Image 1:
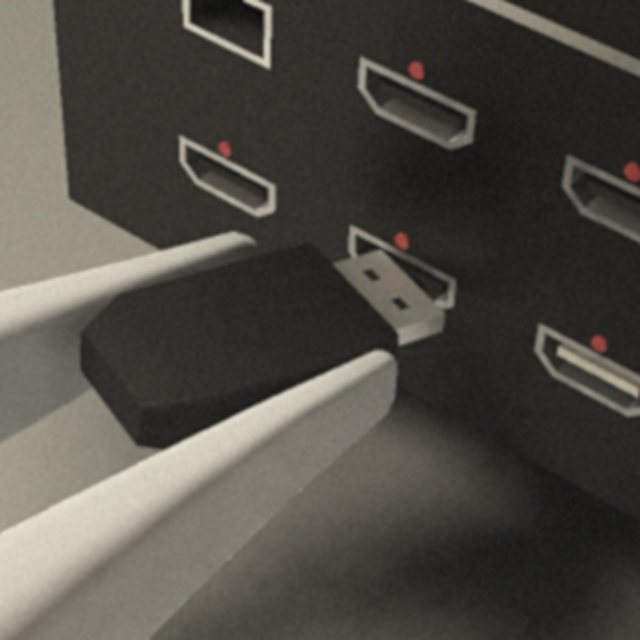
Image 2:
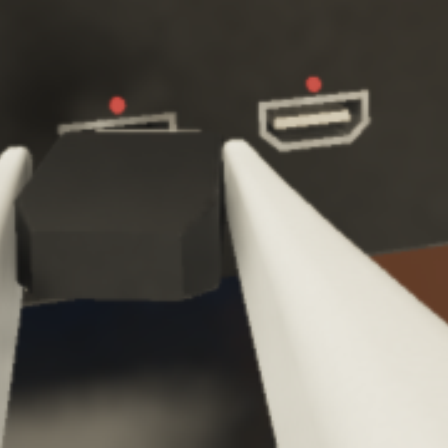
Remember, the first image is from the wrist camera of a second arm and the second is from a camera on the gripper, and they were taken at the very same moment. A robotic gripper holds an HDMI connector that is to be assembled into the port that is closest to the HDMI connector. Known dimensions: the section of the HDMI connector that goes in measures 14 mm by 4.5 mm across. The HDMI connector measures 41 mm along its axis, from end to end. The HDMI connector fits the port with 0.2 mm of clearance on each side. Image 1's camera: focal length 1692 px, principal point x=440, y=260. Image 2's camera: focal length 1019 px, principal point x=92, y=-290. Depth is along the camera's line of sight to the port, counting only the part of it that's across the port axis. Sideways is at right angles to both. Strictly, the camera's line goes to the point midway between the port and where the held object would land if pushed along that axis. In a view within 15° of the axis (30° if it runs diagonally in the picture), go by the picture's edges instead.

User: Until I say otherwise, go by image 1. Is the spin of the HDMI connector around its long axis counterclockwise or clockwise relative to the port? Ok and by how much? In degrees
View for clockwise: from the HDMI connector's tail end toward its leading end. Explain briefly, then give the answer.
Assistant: Across its leading end, its midline runs from x=380, y=263 to x=444, y=327
Matched to the port, that would run from x=380, y=263 to x=444, y=327
So it's rolled about 0°
So: 0°

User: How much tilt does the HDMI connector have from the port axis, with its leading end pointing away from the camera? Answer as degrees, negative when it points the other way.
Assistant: -5

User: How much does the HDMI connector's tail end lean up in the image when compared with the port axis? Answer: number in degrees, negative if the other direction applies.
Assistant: +20

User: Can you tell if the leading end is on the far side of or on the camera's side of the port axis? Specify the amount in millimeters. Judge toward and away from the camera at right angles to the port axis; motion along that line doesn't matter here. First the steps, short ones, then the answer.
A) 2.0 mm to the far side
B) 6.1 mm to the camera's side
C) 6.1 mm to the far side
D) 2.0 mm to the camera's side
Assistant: Image 1: leading end at x=411, y=295, port at x=400, y=272
Image 2: leading end at x=149, y=147, port at x=118, y=144
Let g be the gap along the axis, d the offset away from image 1's camera, and s the offset downward in image 1
s ≈ 3.0 mm
In image 1 it looks 0.8 mm out along the axis: 0.77 g + 0.63 d - 0.01 s = 0.8
In image 2 it looks 3.2 mm across the axis (right is positive): -0.87 d + 0.5 s = 3.2
Solving: g = 2.7 mm, d = -2.0 mm
So: D

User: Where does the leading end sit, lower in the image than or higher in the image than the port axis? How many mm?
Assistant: 3.0 mm lower

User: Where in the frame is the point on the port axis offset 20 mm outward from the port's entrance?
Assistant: x=300, y=358

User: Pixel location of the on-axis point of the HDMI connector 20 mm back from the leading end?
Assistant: x=272, y=337

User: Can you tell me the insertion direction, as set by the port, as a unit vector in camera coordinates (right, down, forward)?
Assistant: [0.57, -0.50, 0.65]

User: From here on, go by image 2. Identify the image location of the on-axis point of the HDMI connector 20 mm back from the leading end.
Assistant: x=131, y=194

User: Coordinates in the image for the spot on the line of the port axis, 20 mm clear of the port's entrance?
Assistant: x=156, y=207

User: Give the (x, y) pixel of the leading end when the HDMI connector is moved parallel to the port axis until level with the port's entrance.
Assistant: x=144, y=140

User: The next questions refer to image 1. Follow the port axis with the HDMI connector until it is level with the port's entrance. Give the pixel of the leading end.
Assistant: x=424, y=284

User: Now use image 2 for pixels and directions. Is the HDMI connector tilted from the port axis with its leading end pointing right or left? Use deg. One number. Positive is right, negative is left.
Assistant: +20

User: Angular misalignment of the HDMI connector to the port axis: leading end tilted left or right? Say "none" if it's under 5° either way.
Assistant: Right
